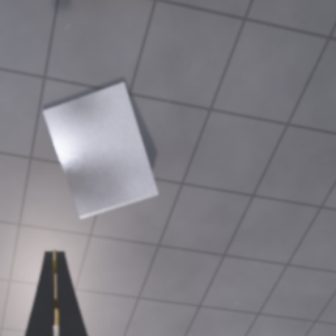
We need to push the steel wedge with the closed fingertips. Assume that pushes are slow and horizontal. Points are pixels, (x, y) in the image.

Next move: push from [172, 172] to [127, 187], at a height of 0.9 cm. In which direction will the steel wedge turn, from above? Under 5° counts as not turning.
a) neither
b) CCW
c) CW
c
